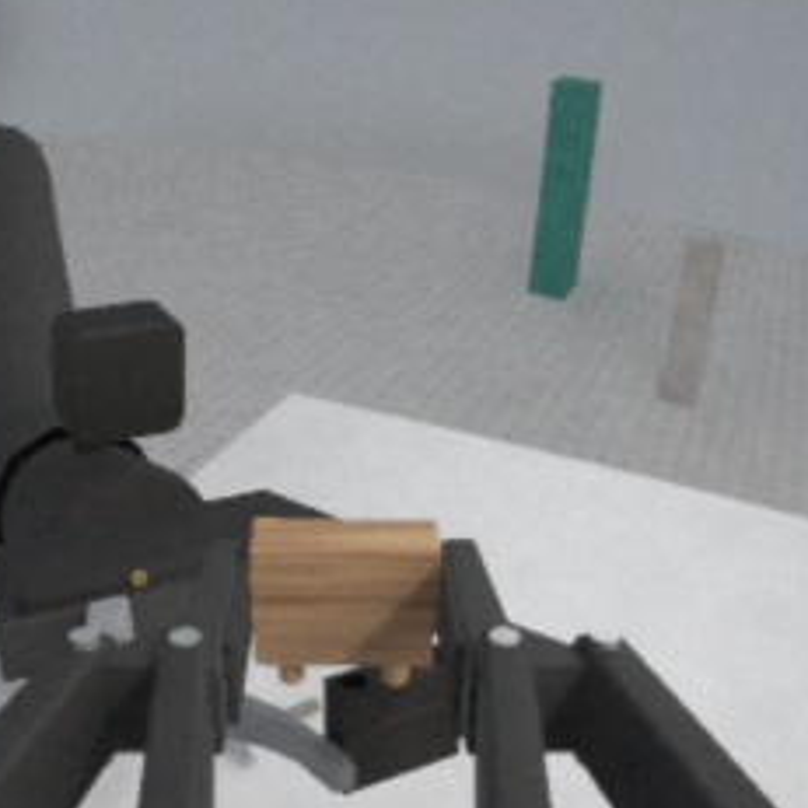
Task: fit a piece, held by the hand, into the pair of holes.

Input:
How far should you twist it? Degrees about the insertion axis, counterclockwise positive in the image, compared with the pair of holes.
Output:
+29.7
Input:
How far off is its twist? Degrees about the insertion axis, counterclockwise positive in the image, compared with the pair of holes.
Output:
-29.7
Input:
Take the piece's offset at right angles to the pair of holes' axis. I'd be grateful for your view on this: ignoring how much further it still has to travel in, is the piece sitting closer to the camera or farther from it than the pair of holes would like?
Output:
closer
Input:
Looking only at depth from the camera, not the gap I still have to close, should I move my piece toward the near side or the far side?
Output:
Toward the far side.
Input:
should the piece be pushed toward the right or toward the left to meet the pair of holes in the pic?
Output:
toward the right
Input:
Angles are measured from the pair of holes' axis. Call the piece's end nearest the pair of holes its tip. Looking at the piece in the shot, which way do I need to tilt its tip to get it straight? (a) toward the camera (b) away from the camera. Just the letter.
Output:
a
